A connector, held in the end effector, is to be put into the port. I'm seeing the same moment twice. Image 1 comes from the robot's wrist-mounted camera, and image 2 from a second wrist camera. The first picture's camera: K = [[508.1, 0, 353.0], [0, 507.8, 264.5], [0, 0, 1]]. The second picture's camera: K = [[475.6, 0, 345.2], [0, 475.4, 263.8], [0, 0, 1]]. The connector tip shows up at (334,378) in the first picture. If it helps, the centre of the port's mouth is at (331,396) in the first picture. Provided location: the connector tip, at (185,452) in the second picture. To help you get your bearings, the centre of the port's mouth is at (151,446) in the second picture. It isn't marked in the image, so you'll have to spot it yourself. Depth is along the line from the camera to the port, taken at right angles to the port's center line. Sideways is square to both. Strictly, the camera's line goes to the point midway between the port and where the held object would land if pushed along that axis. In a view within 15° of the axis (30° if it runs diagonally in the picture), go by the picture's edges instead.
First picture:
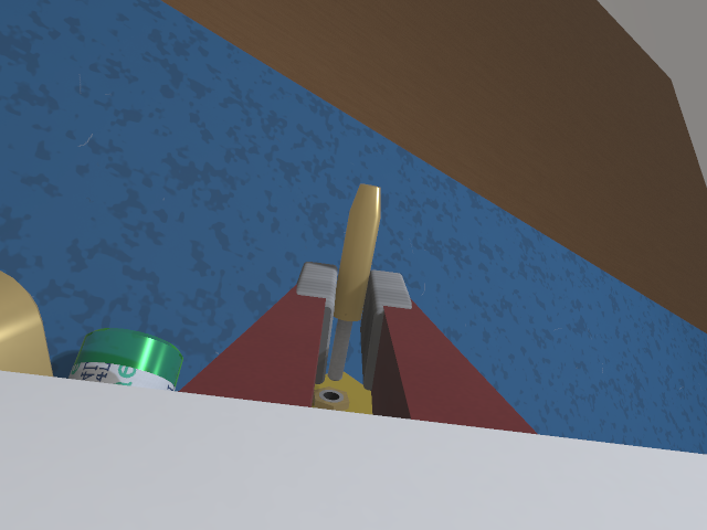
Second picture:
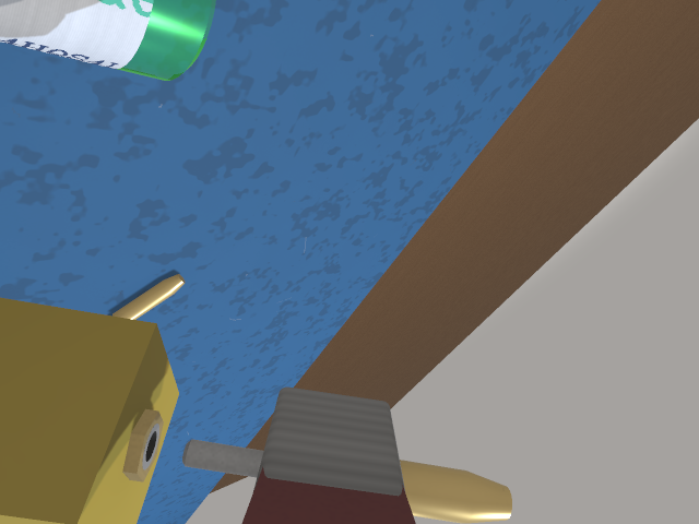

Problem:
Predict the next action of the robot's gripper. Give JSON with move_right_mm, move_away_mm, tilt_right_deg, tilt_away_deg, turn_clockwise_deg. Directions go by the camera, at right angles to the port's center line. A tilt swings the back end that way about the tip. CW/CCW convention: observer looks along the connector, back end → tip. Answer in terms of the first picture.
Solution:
{"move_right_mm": -0.1, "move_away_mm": 0.1, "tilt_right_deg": -1, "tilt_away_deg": -1, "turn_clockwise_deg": 0}
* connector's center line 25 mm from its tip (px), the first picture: (350,290)
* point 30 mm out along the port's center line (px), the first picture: (348,291)
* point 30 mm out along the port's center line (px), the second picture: (341,474)
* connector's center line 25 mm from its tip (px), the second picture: (342,477)
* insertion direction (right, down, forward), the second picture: [-0.98, -0.17, -0.06]
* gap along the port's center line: 5.3 mm
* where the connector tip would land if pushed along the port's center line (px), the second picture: (150,447)
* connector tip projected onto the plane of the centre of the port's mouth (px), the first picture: (331,396)
